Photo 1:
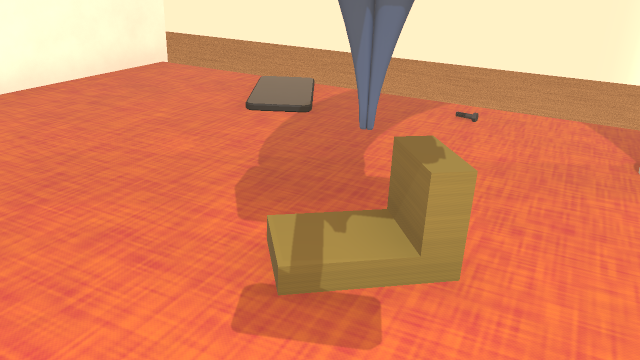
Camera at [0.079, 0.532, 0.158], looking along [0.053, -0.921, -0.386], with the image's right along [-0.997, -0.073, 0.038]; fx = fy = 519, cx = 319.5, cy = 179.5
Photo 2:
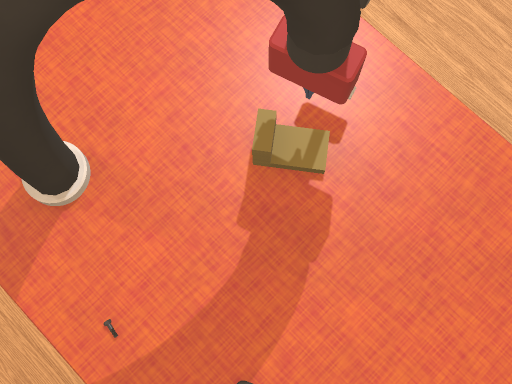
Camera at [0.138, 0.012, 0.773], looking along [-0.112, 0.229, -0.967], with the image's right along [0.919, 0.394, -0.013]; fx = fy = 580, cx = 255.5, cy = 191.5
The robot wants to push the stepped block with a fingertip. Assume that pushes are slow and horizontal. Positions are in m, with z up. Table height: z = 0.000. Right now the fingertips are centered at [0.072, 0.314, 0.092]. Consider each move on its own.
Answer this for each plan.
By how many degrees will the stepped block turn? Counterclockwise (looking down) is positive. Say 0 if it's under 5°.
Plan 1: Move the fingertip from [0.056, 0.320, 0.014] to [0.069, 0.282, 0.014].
-18
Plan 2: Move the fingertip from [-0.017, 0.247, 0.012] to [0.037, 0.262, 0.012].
0
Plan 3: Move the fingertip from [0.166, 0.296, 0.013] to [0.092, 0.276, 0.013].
0
